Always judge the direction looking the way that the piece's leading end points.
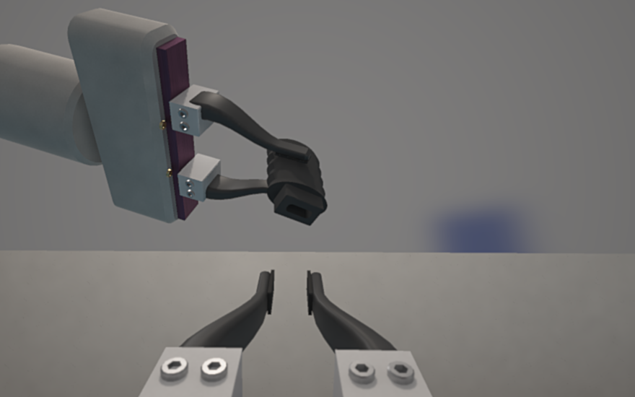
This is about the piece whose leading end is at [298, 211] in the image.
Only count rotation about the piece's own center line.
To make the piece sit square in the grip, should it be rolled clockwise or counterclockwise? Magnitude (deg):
Clockwise, 24°
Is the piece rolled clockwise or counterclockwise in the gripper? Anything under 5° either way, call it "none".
Counterclockwise
